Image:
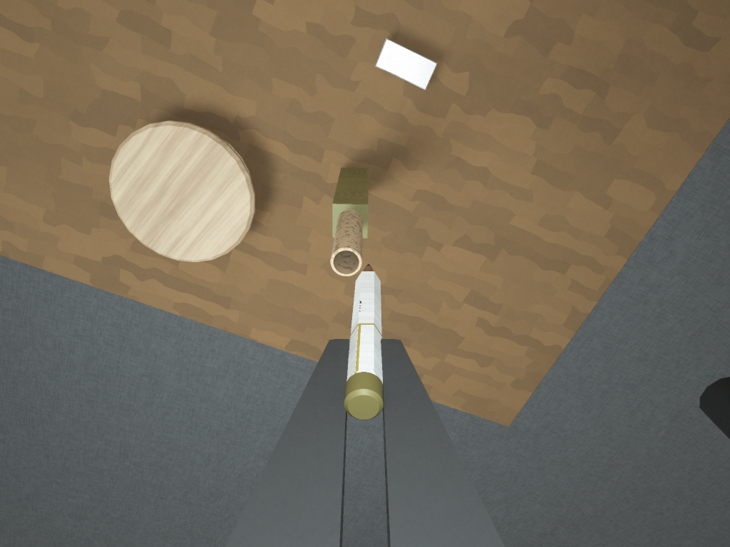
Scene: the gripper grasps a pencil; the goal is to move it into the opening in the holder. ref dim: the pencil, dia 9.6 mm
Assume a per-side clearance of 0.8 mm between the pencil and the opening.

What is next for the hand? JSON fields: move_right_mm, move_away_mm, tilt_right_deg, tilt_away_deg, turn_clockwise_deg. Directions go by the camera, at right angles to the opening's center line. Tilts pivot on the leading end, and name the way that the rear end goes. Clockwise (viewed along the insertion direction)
{"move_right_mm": -9.5, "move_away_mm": 1.5, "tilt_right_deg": 1, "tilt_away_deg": 0, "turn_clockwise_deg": 0}
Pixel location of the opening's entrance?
(346, 262)
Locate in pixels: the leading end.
(368, 264)
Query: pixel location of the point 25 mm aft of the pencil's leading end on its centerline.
(367, 291)
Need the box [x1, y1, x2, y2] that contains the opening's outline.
[333, 250, 359, 274]
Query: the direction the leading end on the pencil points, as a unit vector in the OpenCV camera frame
[0.02, -0.41, 0.91]
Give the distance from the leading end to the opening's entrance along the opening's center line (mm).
5.1
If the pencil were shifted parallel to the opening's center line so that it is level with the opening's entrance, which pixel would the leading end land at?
(368, 260)
